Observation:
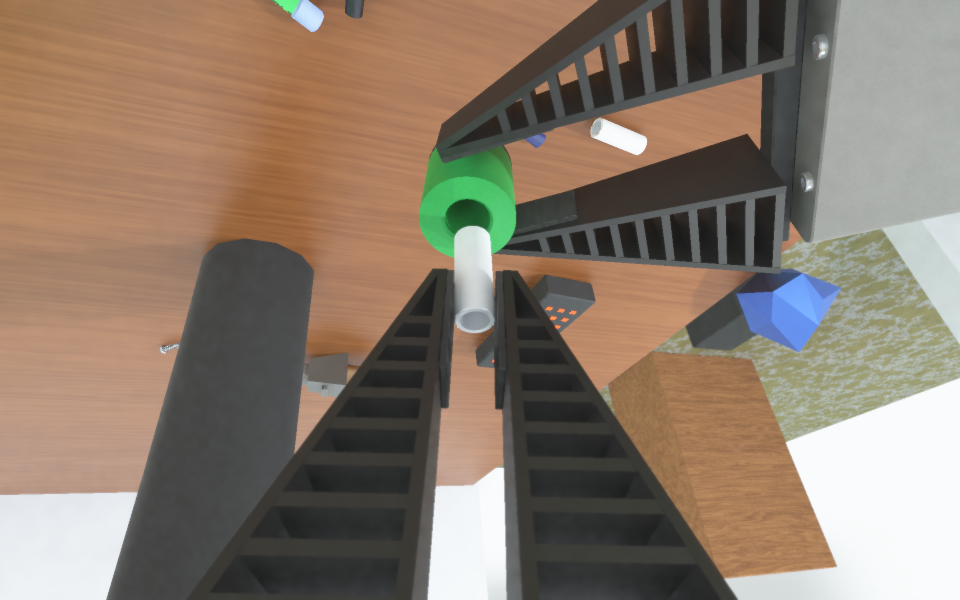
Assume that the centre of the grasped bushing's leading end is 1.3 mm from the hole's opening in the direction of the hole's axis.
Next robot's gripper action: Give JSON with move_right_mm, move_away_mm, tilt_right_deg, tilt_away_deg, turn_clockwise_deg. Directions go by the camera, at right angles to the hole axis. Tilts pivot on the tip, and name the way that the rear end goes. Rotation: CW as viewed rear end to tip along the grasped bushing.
{"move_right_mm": -1.6, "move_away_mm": -5.4, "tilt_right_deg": -3, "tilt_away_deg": -7, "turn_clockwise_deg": 0}
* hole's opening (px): [467, 220]
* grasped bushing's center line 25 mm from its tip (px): [474, 306]
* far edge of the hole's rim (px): [466, 239]
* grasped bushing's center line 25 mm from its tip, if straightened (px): [470, 298]
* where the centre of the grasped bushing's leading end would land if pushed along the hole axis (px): [472, 237]
